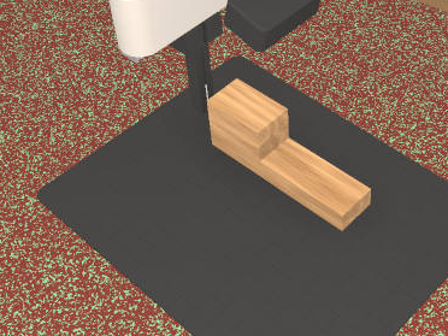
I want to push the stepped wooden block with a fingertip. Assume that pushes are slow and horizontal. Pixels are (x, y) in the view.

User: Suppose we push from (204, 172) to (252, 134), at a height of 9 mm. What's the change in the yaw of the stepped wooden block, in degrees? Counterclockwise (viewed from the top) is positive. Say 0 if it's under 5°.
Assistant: -22
